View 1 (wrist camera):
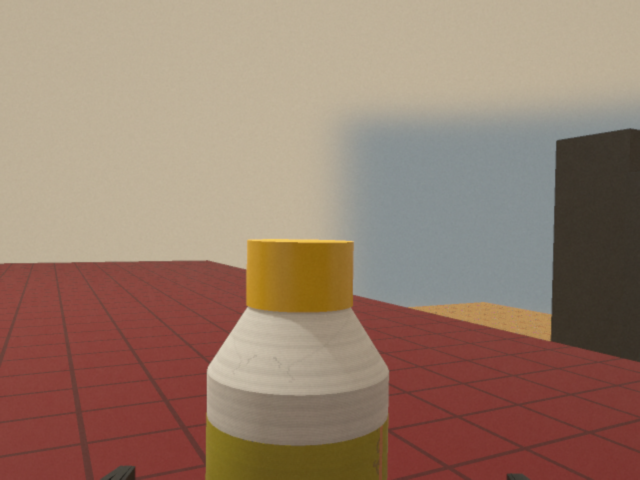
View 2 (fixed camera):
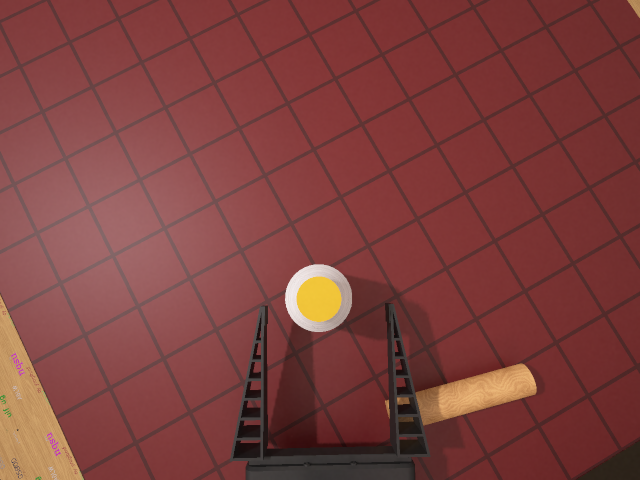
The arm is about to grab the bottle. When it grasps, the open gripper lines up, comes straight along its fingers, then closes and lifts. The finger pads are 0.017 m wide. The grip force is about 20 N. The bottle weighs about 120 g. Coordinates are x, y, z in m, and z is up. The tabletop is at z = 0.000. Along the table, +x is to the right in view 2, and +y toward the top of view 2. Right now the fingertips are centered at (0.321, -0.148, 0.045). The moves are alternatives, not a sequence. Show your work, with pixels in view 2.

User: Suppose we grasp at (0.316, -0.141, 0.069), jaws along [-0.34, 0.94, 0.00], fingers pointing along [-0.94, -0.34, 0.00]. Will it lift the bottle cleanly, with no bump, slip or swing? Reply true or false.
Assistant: Open fingertips: (300, 236) and (343, 359)
Their height above the table: 0.069 m
Way in: clear.
The fingers overlap it by 0.022 m from their tips.
Width at the pads: 0.046 m
Once gripped, the pads press on it about 10° from head-on.
Weight: about 120 g
Center of mass: (318, 297)
The pads can hold that.
Answer: true

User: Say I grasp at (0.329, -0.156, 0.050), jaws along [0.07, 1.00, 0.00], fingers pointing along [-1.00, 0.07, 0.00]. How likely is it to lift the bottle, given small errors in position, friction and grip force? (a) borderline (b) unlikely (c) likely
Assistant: Open fingertips: (333, 379) and (341, 255)
Their height above the table: 0.050 m
Way in: clear.
The fingers overlap it by 0.008 m from their tips.
They meet a corner or a slope.
That's too steep for friction to hold.
Answer: b
